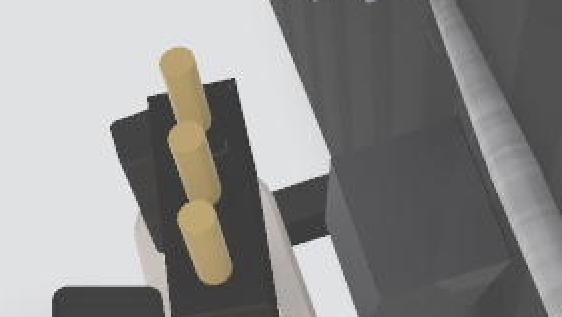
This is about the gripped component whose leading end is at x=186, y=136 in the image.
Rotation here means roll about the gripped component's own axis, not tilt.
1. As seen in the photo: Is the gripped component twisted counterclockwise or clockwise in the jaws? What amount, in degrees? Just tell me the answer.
9 deg clockwise
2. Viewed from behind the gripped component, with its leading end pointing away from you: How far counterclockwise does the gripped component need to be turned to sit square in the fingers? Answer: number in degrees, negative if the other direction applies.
-9
